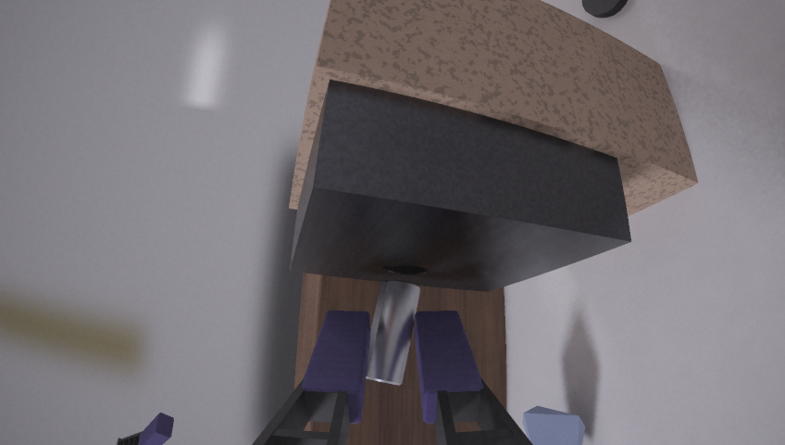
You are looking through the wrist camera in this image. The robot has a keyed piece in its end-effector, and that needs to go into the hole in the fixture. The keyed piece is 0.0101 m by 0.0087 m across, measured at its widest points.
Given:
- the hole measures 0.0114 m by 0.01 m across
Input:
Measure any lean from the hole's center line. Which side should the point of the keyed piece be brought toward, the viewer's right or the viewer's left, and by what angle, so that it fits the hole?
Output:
The viewer's left, 9°

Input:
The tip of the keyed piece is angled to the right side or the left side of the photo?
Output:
It is angled to the right side.

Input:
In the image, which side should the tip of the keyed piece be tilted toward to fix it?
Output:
Left

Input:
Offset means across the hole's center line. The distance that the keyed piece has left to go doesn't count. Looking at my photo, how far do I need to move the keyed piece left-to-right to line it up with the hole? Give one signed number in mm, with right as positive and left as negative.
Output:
+0.8 mm

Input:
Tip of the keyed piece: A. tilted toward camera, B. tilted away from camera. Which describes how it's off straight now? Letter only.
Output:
B
